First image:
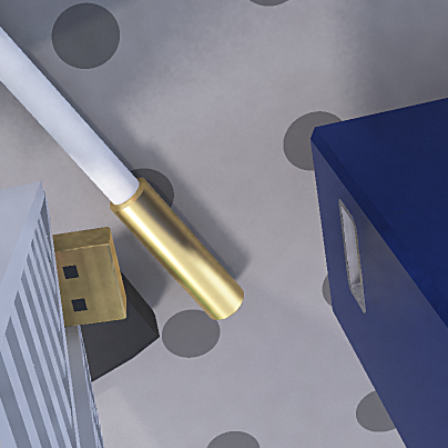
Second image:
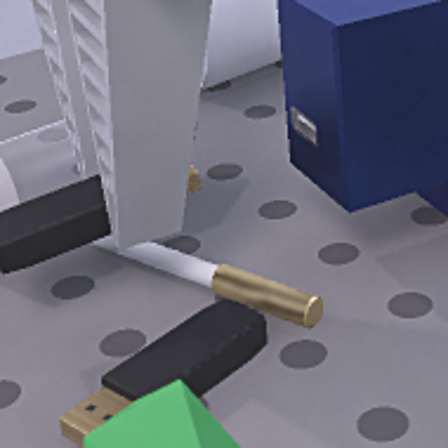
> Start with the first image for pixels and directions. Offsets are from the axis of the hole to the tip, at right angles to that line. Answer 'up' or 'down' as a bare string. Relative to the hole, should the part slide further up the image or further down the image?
down
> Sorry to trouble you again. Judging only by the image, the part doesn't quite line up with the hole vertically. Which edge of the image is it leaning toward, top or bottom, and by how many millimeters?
Top, 4.0 mm
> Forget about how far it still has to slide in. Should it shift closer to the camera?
Yes
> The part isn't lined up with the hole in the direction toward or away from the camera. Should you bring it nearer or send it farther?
Nearer
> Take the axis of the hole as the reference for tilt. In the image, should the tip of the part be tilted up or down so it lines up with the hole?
up
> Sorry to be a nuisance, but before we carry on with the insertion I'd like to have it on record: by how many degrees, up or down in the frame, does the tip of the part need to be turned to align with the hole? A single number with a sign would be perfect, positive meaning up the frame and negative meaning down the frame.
+4°
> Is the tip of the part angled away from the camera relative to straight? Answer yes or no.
no
